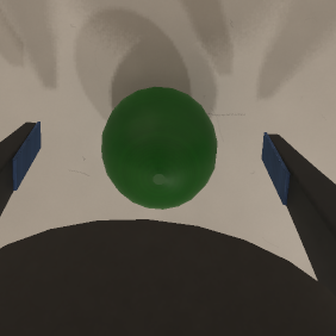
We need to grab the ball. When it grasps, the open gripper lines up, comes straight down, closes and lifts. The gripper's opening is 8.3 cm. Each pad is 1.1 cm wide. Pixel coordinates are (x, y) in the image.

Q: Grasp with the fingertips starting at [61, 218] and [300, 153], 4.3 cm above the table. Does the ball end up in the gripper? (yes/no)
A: no
